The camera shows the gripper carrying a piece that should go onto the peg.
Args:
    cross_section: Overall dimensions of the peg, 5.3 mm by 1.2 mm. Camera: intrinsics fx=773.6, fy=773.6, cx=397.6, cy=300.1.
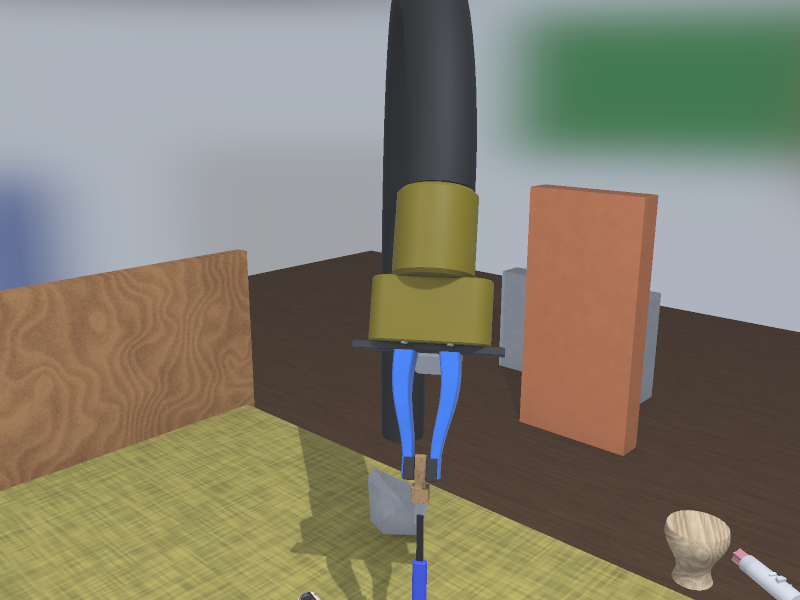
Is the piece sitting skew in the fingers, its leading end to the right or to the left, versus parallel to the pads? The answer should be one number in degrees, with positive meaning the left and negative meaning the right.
0
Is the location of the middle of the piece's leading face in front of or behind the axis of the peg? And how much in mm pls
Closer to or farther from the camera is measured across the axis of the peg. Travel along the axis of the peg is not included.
0.1 mm behind
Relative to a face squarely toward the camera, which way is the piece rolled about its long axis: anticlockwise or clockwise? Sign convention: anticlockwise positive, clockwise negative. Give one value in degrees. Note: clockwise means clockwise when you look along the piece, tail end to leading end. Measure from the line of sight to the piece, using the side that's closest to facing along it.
-7
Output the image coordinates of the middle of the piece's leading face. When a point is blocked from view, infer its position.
(420, 500)
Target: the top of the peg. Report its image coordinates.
(420, 514)
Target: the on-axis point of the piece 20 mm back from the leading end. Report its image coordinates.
(420, 476)
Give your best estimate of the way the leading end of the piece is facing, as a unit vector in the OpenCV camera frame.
[0.00, 0.97, 0.26]
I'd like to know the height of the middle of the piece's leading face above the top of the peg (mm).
11.6
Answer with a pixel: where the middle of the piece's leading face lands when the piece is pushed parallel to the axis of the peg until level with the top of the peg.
(420, 514)
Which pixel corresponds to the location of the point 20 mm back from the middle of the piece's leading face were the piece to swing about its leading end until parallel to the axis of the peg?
(420, 476)
